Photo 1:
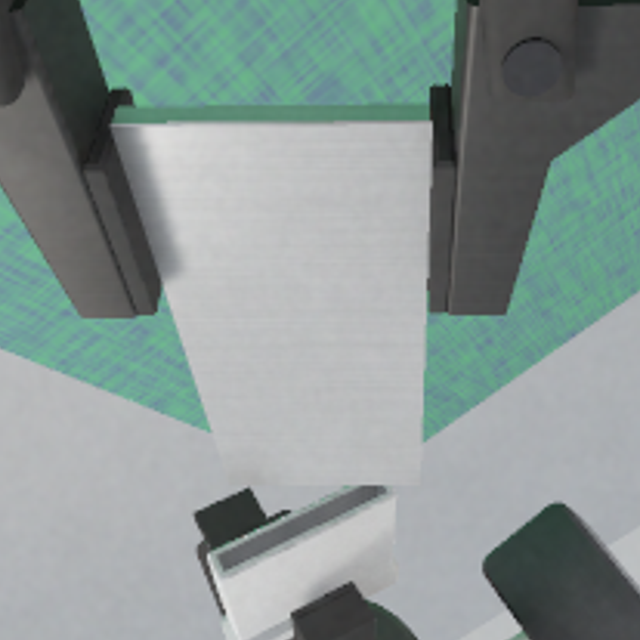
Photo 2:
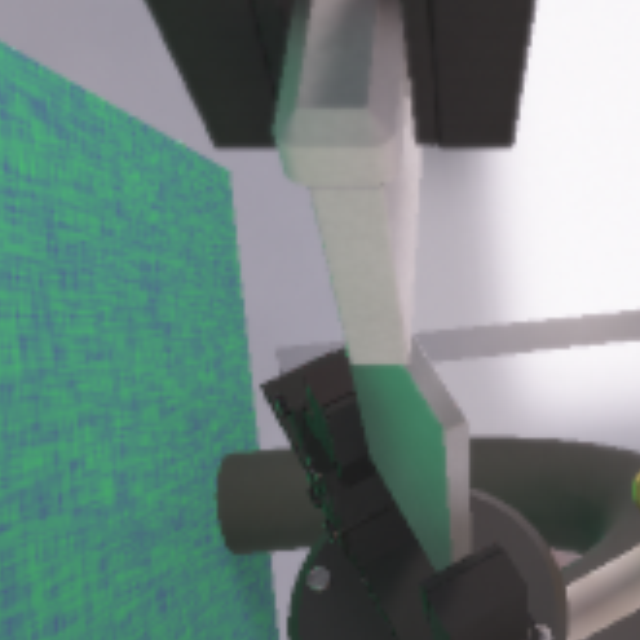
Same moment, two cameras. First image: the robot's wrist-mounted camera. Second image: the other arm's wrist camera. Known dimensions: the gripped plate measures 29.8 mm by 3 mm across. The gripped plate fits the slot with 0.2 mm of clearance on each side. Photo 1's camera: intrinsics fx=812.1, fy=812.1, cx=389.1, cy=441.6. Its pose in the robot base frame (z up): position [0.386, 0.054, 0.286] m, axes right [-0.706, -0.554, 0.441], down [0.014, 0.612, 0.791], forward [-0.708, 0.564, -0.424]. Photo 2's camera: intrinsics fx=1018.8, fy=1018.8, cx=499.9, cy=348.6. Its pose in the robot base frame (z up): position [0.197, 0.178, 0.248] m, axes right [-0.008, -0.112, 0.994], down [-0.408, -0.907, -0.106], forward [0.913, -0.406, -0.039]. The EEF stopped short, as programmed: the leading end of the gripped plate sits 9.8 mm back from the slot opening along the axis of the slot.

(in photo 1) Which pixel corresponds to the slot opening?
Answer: (304, 522)
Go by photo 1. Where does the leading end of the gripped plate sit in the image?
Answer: (325, 477)
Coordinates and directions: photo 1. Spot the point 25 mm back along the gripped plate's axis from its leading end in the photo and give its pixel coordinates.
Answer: (310, 377)
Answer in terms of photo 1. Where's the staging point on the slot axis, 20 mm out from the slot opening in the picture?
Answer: (296, 455)
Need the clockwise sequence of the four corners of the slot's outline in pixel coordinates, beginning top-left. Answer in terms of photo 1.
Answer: (215, 555), (378, 477), (387, 492), (224, 572)
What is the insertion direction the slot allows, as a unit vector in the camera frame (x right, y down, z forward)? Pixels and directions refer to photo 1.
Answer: [-0.03, 0.57, 0.82]
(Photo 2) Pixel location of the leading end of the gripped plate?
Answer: (391, 323)
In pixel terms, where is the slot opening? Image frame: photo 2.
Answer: (389, 237)
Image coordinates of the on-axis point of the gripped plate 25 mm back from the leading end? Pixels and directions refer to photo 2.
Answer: (405, 421)
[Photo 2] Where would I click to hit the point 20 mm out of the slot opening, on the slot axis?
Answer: (404, 338)
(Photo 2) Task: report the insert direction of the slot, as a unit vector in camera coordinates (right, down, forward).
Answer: [0.00, -0.54, -0.84]
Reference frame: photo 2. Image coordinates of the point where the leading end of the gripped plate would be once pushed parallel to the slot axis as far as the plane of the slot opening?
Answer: (383, 271)
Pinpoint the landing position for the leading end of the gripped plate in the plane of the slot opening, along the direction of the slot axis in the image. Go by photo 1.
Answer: (327, 509)
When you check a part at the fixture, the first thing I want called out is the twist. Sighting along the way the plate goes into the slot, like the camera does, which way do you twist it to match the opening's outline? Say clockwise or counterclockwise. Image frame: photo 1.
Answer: counterclockwise
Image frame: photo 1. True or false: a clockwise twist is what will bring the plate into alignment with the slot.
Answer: False
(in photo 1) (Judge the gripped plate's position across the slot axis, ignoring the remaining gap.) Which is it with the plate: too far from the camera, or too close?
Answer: Too far from the camera, 2.2 mm.
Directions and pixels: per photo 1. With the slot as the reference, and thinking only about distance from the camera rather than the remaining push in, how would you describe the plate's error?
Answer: Further from the camera than the target
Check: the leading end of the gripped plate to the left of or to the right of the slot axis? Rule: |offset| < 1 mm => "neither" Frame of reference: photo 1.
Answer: Right
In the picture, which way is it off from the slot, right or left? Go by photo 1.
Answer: right
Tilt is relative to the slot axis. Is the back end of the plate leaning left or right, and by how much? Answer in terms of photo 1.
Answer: Left, 2°
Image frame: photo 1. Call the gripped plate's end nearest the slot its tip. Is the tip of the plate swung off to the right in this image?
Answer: Yes.
